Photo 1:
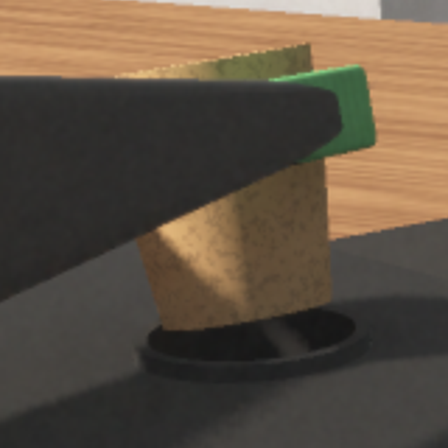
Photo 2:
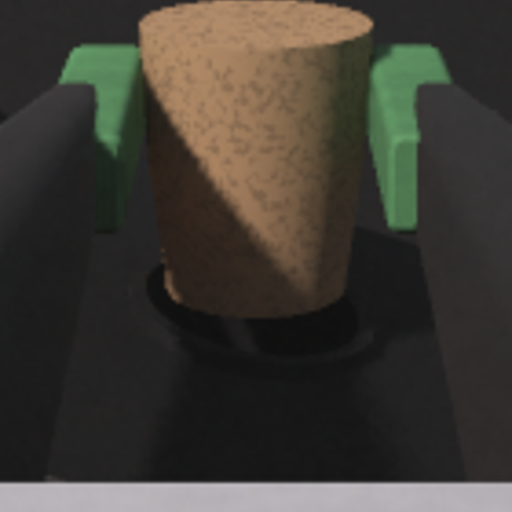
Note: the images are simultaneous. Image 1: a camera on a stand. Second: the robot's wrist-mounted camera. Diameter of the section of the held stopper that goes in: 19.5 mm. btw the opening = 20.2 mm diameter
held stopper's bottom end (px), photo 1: (248, 314)
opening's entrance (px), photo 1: (251, 332)
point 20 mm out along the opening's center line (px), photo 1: (238, 130)
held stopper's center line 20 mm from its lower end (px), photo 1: (212, 110)
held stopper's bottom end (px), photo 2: (255, 285)
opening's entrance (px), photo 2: (252, 302)
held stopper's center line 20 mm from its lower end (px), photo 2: (255, 74)
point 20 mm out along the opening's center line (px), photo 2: (296, 102)
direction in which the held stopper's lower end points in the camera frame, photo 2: [0.00, 0.97, 0.24]
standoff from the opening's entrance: 2 mm
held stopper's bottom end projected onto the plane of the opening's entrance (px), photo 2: (252, 303)
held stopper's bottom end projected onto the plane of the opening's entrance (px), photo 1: (249, 333)
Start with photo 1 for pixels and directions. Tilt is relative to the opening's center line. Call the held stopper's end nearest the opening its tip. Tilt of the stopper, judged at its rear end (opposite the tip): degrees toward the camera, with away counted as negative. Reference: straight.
-10°
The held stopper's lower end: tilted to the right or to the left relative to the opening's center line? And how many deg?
right, 6 degrees
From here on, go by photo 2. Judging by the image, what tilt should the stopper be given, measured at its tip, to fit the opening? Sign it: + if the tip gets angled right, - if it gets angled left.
-11°
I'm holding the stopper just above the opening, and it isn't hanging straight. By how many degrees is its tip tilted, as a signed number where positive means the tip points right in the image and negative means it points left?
11°
